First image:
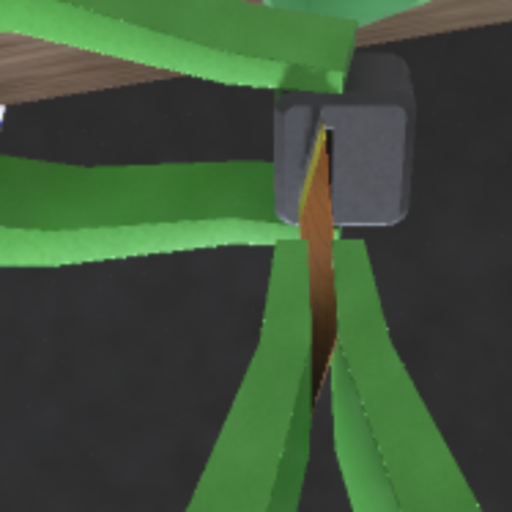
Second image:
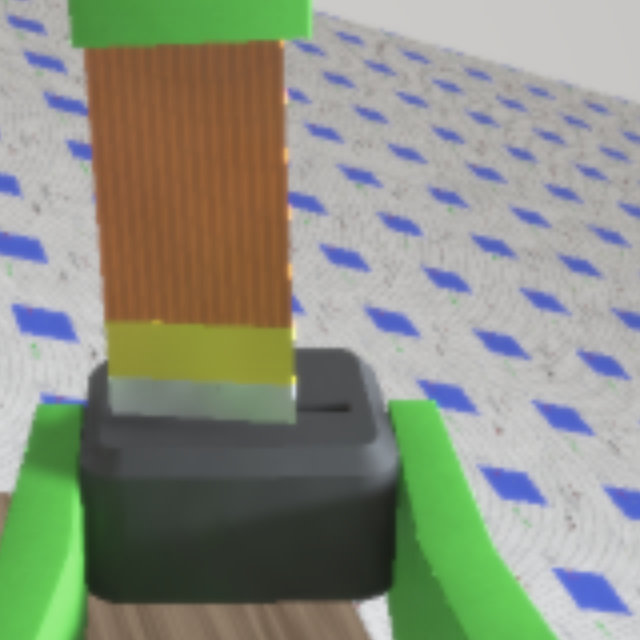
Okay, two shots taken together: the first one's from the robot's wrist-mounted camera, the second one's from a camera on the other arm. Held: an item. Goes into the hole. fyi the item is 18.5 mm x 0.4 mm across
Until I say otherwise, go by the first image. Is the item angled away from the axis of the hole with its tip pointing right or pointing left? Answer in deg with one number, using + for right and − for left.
-1

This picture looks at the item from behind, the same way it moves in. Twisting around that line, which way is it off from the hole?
Clockwise.

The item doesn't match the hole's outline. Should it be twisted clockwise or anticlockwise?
anticlockwise

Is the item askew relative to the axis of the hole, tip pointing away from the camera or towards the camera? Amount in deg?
away, 2 degrees

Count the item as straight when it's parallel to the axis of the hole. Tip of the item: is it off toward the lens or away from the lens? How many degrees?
Away from the lens, 2°

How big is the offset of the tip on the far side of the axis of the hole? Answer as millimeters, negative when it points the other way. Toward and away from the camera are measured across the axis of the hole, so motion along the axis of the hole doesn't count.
-5.1

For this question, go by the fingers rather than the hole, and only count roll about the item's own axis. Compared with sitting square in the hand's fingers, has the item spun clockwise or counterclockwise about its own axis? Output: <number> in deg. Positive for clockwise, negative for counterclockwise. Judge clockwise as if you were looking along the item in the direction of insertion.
13

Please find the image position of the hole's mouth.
(328, 173)

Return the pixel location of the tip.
(310, 154)

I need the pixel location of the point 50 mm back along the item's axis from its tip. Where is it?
(321, 337)

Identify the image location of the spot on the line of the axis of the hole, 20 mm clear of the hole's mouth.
(332, 239)

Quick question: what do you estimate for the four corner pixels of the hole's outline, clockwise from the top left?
(325, 129), (333, 129), (331, 214), (323, 214)

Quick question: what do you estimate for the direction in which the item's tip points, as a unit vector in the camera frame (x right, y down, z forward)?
[0.01, -0.50, 0.87]

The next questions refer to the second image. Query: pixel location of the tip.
(202, 417)

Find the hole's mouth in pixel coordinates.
(250, 407)

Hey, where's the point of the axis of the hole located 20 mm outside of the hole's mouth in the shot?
(250, 220)

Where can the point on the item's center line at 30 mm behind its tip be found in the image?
(186, 123)

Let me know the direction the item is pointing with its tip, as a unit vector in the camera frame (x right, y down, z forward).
[0.06, 0.95, 0.32]

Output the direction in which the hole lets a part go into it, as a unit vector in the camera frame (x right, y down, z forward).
[0.02, 0.94, 0.33]

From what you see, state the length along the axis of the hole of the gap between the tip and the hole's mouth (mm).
0.8 mm

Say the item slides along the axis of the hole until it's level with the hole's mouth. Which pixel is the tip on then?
(202, 424)

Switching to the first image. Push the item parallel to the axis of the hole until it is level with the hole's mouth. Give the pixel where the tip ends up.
(310, 151)

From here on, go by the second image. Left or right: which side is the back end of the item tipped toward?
Left

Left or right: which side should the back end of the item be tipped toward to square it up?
Right
